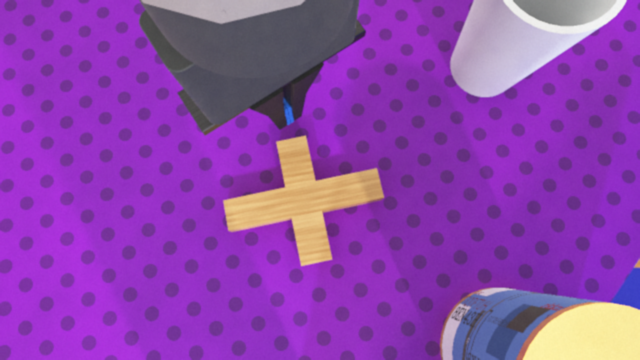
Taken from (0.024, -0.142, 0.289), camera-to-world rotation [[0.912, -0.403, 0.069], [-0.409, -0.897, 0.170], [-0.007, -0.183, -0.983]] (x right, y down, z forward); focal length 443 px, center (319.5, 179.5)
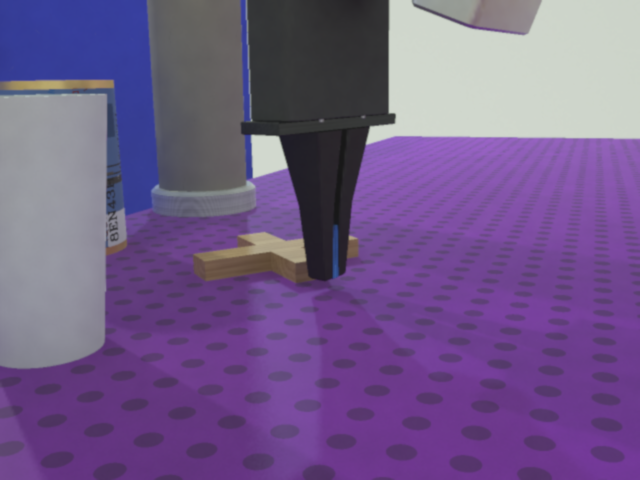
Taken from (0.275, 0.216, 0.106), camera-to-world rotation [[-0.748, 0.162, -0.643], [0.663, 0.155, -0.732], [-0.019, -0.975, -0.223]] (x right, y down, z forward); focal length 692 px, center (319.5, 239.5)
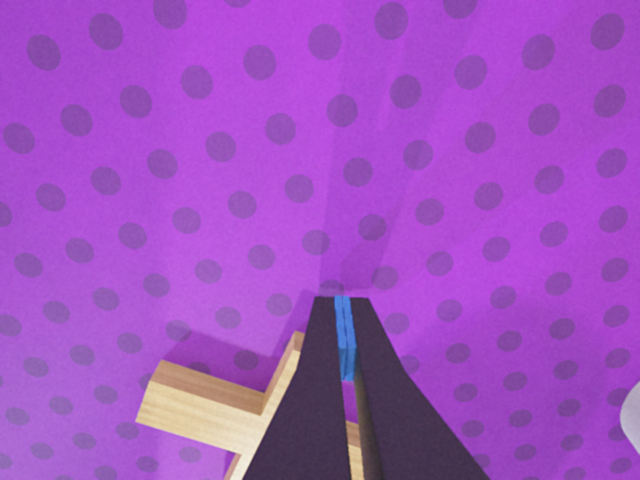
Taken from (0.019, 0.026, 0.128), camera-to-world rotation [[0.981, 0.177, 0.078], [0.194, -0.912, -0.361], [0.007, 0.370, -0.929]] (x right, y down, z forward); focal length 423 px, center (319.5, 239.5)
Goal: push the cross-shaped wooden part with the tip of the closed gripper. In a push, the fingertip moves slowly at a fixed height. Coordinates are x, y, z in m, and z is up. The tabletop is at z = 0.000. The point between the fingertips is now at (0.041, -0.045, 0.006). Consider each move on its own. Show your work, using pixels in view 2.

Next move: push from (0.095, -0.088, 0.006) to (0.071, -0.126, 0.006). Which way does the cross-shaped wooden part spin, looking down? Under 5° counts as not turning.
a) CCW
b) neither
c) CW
Center of mass: (278, 255)
Path: (194, 281) to (195, 261)
Looking along the push, its line passes 0.049 m left of the center of mass.
Pushing on the left turns it clockwise.
Answer: c

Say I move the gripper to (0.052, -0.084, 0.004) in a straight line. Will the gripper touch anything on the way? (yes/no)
Path of the gripper's tip: (327, 276) to (264, 270)
Height above the table: 0.006 m to 0.004 m
After 0.010 m, a finger hits the cross-shaped wooden part at (313, 259).
Answer: yes

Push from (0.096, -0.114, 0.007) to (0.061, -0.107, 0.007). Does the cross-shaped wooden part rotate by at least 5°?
Center of mass: (278, 255)
Path: (168, 270) to (229, 261)
Looking along the push, its line passes 0.001 m right of the center of mass.
That leaves almost no lever to turn it.
Answer: No.
